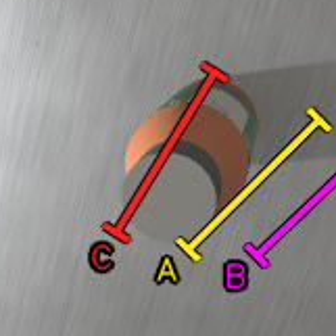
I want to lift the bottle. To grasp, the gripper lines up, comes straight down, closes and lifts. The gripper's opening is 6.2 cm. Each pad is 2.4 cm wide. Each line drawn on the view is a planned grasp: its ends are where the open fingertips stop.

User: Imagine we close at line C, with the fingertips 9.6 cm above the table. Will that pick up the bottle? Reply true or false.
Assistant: true
